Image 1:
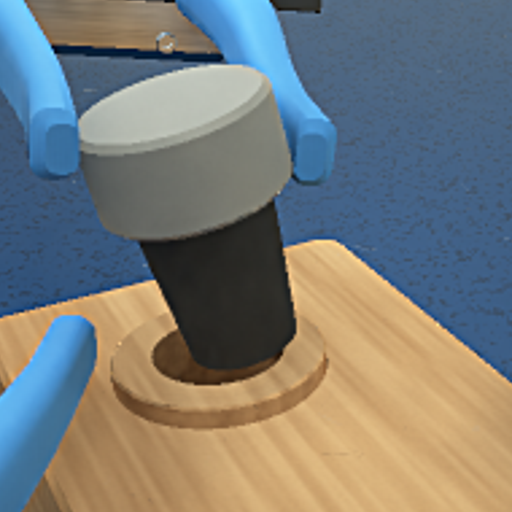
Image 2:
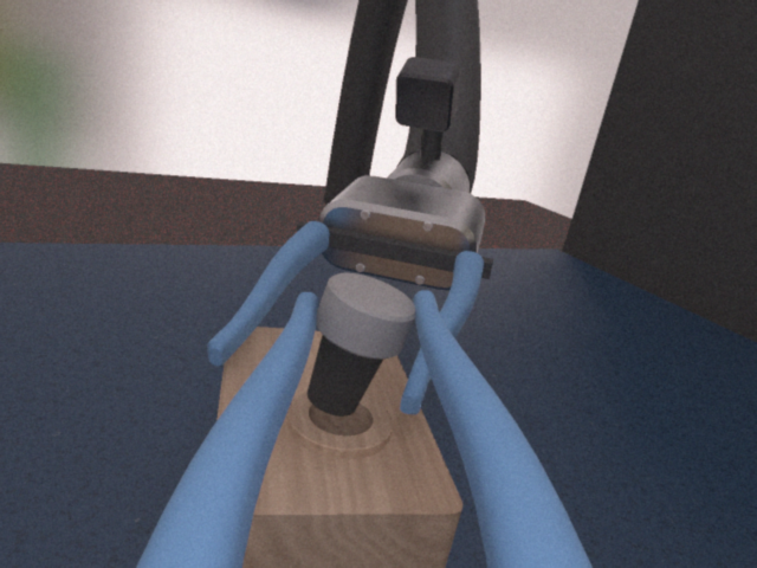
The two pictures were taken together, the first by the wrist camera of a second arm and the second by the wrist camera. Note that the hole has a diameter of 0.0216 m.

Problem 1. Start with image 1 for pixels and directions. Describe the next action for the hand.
Tilt the grasped component's top 10.6° to the right, pivoting on its bottom. Shift the grasped component 4.3 mm to the left and 3.0 mm away from the viewer. Then guide it straight in.
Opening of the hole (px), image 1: [218, 349]
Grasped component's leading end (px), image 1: [244, 338]
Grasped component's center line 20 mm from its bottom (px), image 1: [209, 228]
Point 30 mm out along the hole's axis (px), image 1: [199, 177]
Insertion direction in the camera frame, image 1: [0.05, 0.89, 0.46]
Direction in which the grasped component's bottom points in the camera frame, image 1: [0.23, 0.84, 0.49]
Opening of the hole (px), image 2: [341, 415]
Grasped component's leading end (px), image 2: [331, 399]
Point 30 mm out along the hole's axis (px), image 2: [355, 334]
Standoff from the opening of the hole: 3.3 mm
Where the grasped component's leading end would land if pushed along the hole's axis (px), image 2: [330, 407]
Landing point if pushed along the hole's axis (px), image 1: [245, 356]
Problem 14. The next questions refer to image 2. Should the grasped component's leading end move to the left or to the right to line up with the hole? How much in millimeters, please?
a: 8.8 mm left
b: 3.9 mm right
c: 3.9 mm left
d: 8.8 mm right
b
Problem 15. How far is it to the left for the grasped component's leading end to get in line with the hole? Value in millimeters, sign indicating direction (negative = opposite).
-3.9
